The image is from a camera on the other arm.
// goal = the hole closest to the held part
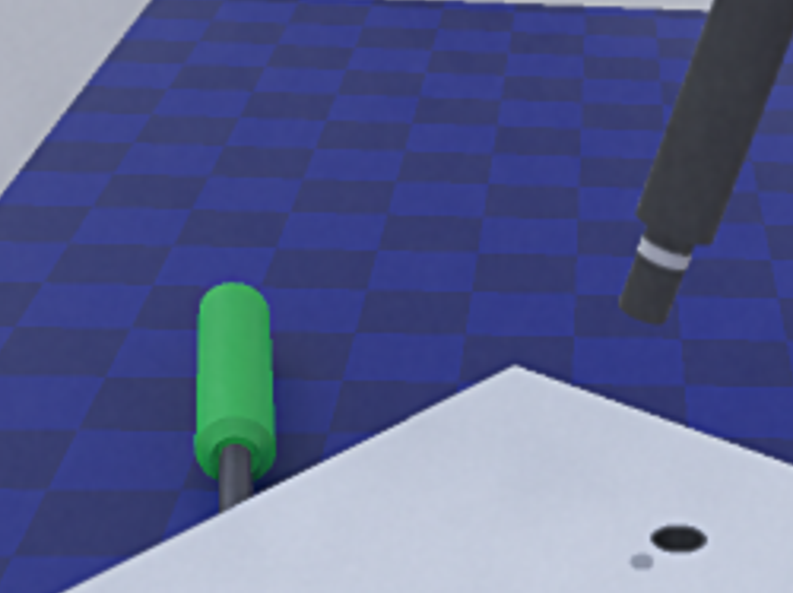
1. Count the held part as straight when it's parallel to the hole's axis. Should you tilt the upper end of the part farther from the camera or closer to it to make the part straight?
closer
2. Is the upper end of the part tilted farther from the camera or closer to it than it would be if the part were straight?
farther
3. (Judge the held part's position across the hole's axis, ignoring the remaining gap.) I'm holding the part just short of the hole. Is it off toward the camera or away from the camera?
It's off away from the camera.
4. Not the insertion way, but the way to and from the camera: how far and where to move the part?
2.9 mm closer to the camera
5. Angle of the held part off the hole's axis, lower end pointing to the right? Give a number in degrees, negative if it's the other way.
-19
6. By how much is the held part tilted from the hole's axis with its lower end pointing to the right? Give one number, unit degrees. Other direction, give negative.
-19
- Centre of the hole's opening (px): x=678, y=538
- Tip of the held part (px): x=641, y=313
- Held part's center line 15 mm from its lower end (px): x=705, y=145
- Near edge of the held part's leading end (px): x=642, y=321
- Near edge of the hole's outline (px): x=678, y=552
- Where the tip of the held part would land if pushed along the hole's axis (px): x=638, y=521
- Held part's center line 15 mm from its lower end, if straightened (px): x=644, y=138
